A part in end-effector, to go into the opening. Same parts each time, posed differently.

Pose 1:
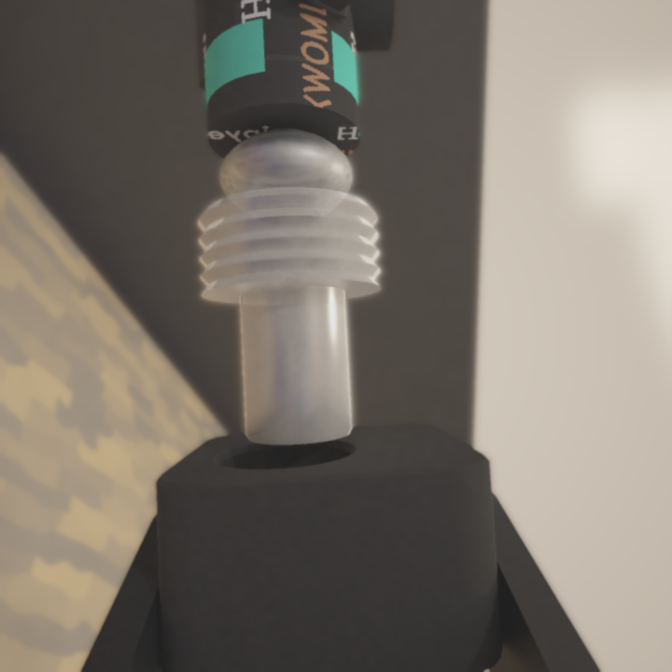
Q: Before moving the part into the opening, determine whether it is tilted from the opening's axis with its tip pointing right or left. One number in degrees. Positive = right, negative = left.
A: 0

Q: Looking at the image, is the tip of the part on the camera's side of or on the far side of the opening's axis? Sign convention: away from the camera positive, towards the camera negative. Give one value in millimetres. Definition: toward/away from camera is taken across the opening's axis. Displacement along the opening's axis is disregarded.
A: +4.0

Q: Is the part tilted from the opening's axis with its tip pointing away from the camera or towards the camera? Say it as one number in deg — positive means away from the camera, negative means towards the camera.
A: 0

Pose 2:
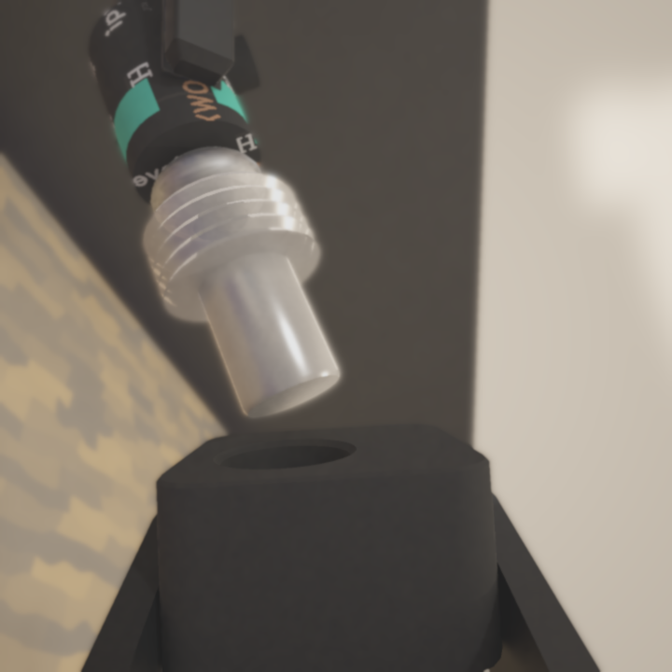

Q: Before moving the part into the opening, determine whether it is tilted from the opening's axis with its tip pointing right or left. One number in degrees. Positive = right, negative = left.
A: +19

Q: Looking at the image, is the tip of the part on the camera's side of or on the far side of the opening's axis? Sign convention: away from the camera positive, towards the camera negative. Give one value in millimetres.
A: +5.4

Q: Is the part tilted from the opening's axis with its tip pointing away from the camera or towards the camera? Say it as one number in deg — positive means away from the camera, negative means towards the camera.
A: -17

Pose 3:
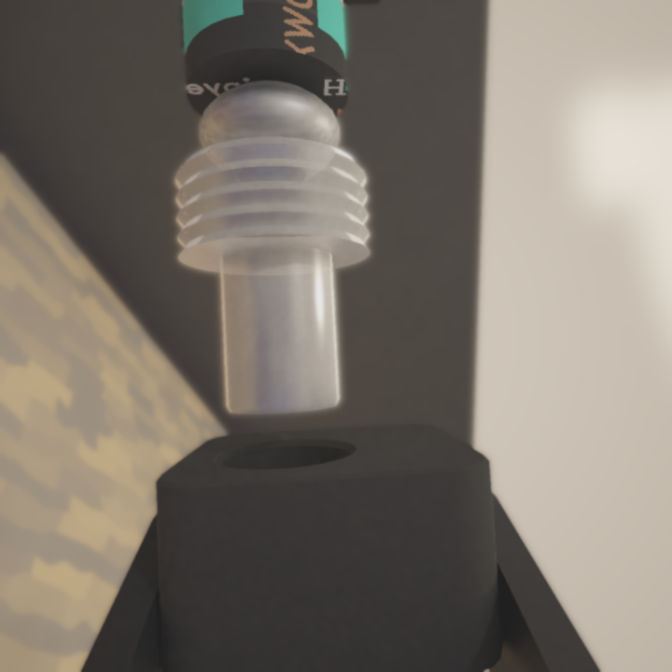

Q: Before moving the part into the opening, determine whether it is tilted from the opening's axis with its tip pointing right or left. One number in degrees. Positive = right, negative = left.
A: 0

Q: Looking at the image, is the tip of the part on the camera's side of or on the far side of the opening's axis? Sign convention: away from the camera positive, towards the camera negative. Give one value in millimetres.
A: 0.0

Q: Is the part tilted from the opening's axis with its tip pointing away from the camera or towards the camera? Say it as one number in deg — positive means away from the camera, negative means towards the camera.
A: 0

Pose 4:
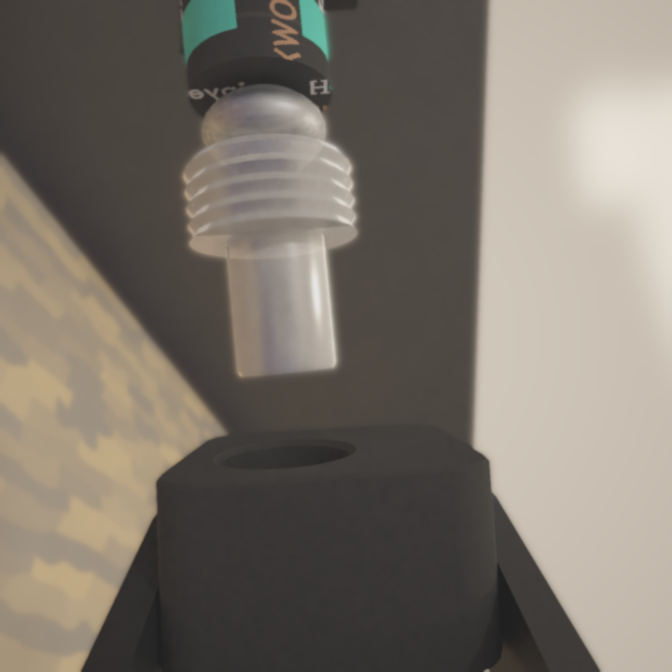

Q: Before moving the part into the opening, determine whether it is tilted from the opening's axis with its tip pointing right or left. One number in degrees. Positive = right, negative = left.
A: +3

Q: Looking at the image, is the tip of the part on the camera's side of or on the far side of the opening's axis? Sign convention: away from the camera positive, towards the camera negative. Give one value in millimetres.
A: +9.1

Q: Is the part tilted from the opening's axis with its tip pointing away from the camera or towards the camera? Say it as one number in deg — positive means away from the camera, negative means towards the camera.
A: +1

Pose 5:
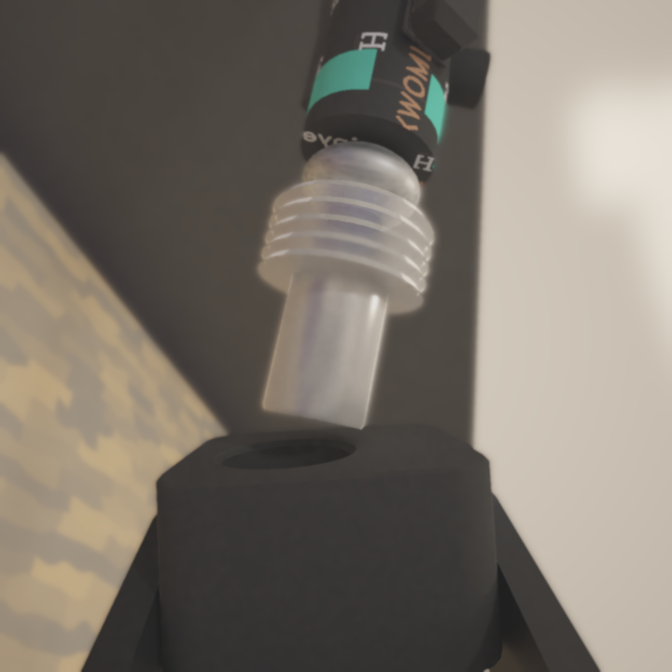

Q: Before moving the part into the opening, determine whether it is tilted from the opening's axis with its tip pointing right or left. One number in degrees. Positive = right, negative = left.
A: -15

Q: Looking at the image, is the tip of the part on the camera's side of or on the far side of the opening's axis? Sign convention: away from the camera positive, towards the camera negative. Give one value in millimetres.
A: +4.9

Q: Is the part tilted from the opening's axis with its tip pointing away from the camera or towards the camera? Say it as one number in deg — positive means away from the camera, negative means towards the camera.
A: -8

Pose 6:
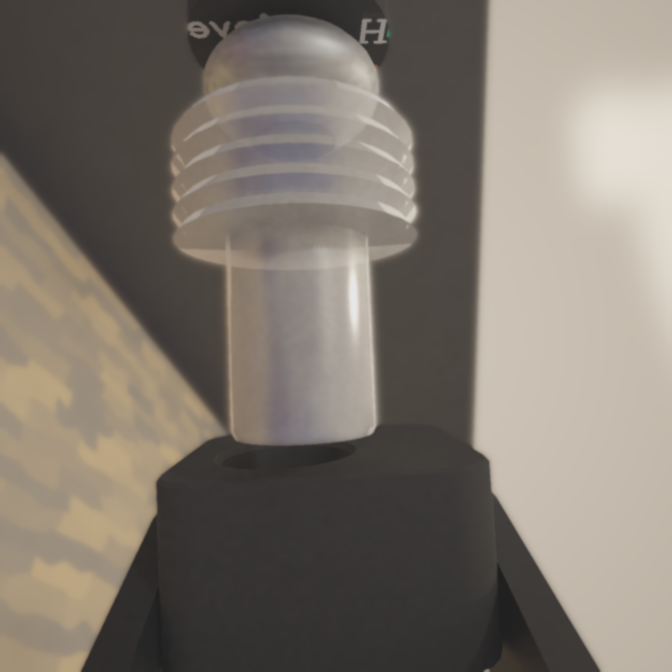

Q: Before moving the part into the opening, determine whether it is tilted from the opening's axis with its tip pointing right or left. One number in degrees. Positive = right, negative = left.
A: -1

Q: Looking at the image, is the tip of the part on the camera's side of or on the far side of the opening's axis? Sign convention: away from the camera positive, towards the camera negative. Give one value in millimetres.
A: -14.9

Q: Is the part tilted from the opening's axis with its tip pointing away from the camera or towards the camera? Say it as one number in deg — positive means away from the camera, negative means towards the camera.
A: -2

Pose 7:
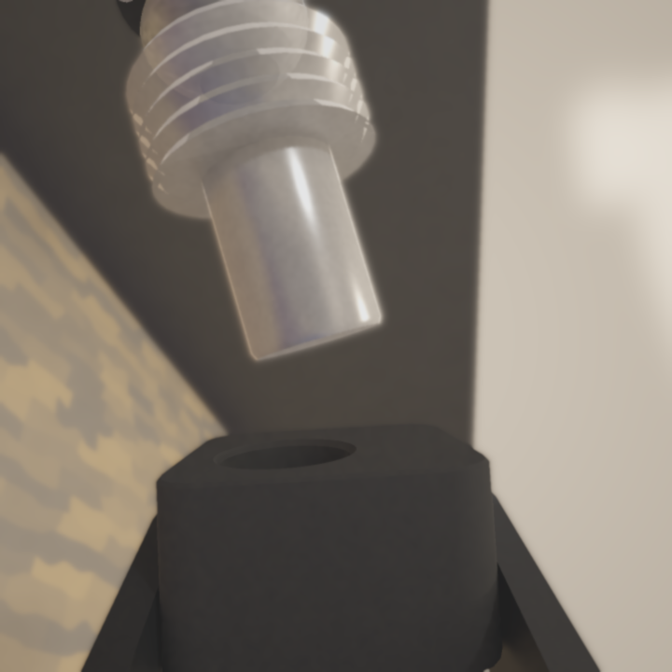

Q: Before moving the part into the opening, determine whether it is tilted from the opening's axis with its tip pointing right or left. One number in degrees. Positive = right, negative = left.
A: +14

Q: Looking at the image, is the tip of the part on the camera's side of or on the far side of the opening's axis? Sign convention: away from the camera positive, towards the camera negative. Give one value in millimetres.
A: -12.0

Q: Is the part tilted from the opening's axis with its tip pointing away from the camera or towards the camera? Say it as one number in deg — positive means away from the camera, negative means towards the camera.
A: -2

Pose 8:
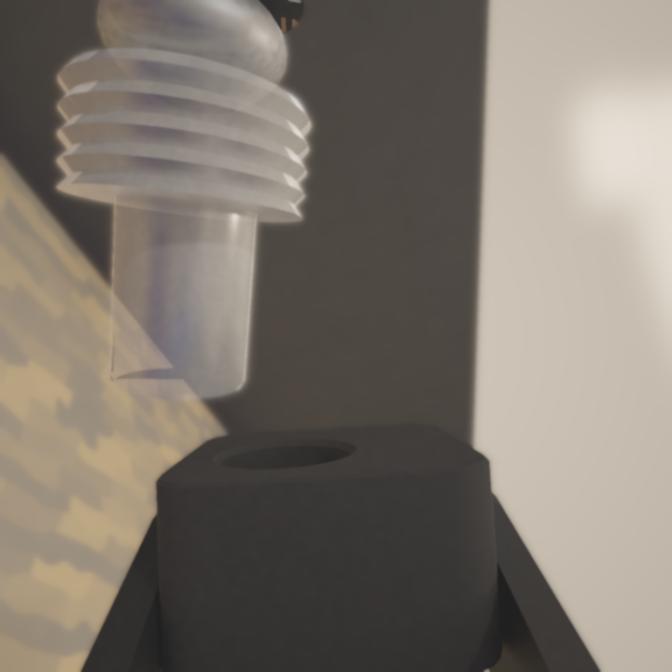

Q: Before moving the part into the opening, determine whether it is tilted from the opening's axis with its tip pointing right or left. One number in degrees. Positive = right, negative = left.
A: -6

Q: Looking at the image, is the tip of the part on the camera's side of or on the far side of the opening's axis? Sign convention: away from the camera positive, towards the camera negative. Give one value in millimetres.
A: -5.8

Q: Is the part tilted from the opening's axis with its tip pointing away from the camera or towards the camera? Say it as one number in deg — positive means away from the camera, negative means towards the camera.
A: +12
